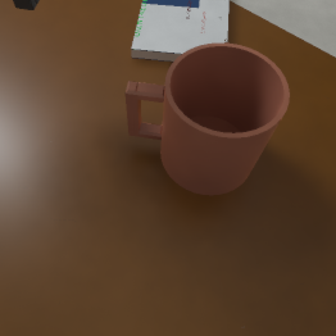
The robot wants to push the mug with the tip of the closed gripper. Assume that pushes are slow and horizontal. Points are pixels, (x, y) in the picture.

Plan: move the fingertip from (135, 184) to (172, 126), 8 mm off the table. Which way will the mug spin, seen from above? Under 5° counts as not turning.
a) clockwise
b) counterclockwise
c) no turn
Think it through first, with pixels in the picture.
In the picture, it goes mostly up.
The center of mass is at (205, 127). Projected to the push's height, it's at (200, 146).
The push's line passes left of the center of mass.
Pushing up, left of the center of mass, turns it clockwise.
Answer: a
